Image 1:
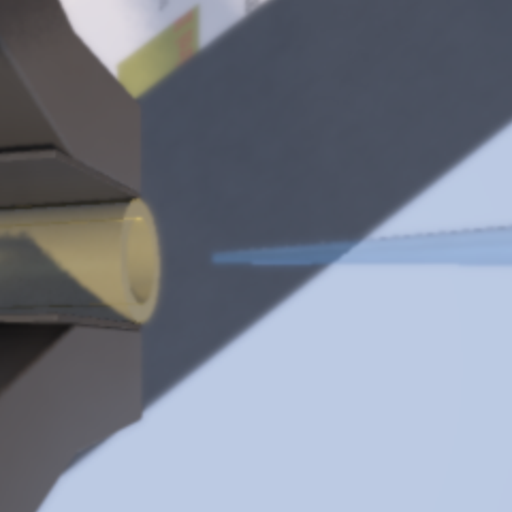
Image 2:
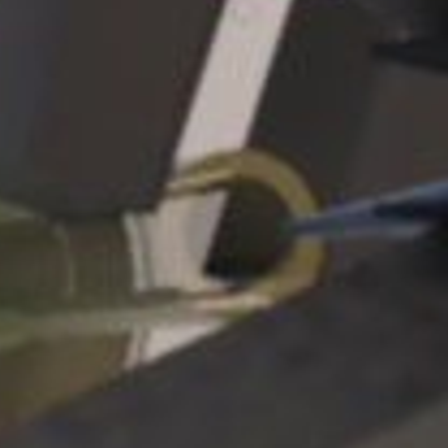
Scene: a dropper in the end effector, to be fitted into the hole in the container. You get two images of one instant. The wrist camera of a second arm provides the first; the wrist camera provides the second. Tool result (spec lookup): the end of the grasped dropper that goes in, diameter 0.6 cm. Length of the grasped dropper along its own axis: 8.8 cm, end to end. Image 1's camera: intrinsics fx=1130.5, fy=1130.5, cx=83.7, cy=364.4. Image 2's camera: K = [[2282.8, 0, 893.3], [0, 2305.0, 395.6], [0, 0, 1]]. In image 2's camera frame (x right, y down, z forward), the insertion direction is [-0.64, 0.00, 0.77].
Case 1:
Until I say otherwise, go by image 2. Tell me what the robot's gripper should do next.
It's lined up and straight, so guide it straight in.
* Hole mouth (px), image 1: (140, 261)
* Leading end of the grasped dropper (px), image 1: (213, 258)
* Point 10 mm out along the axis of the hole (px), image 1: (231, 257)
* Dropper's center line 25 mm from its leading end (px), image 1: (464, 247)
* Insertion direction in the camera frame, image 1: [-0.93, 0.01, 0.37]
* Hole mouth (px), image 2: (241, 236)
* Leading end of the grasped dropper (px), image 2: (287, 229)
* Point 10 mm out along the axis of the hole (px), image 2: (299, 228)
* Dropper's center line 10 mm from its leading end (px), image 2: (349, 221)
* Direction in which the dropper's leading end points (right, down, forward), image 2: [-0.64, 0.00, 0.77]
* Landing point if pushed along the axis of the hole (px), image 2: (241, 236)
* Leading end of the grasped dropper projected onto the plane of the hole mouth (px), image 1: (140, 261)
